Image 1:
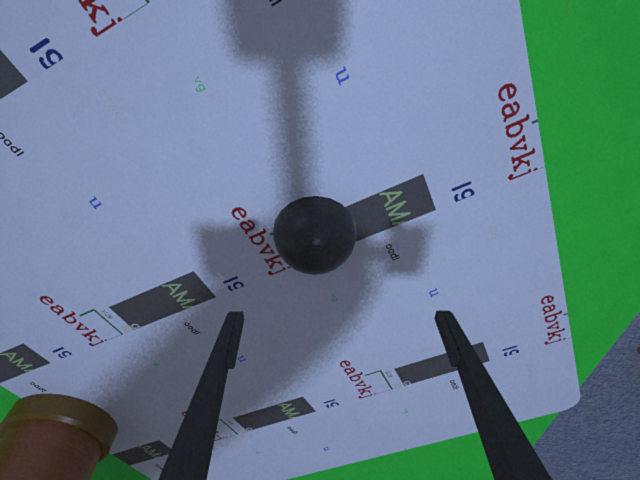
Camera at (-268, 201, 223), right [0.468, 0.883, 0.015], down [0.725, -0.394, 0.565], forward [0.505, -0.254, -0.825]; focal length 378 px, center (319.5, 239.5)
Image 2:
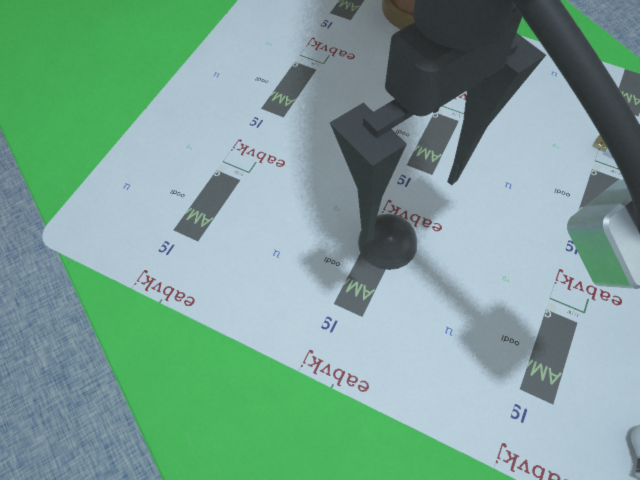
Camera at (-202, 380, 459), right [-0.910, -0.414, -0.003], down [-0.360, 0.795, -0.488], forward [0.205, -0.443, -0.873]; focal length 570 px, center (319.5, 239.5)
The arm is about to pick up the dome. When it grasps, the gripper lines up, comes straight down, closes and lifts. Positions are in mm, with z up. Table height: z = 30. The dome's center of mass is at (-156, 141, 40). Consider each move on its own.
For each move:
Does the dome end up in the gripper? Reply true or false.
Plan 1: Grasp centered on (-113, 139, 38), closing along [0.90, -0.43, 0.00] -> false
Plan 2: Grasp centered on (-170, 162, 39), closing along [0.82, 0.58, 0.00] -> false
